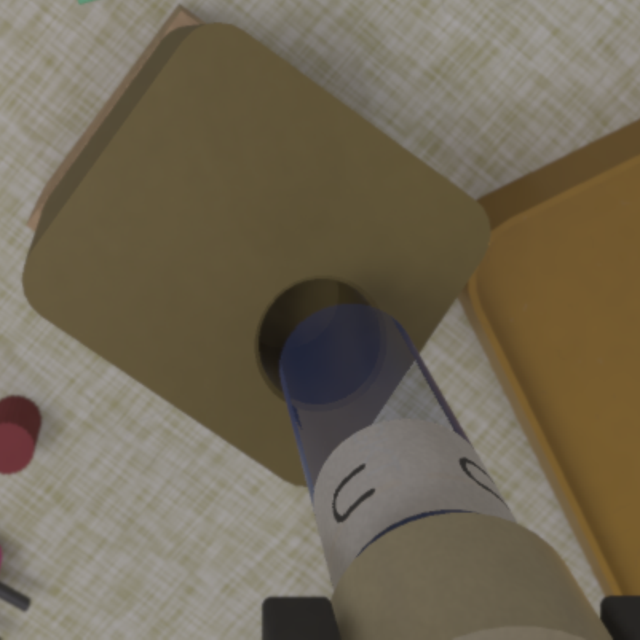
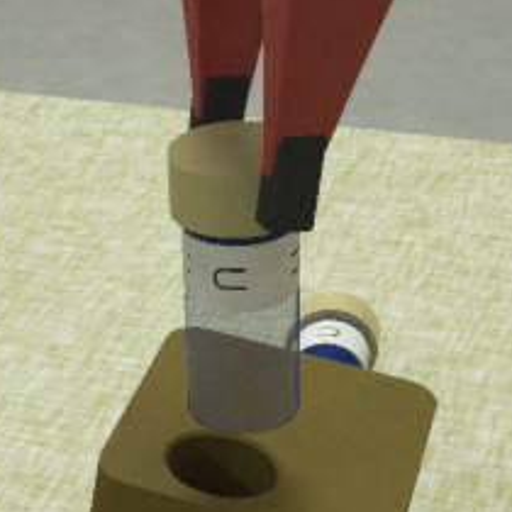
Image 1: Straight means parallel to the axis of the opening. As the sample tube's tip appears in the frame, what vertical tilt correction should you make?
Tip tilted down

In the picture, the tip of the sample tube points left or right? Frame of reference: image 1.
right

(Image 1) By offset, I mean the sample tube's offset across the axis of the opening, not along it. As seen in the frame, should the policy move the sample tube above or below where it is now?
Below

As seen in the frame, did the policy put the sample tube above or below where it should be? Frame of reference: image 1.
Above
